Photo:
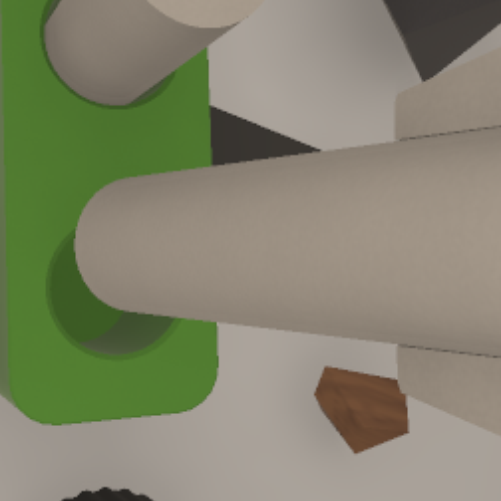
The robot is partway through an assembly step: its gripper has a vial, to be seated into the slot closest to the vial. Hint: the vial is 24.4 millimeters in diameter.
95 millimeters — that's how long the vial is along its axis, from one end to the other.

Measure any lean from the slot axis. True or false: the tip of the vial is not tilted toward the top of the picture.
False
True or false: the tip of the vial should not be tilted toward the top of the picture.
True
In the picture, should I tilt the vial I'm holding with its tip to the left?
No
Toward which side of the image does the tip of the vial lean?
Left
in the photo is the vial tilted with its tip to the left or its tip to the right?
left
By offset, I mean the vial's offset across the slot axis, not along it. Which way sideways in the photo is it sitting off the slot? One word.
left
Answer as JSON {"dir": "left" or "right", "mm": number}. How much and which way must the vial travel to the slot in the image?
{"dir": "right", "mm": 0.9}
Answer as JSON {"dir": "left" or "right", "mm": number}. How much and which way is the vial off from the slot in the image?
{"dir": "left", "mm": 0.9}
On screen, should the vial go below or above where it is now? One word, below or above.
below
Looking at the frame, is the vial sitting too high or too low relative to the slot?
Too high
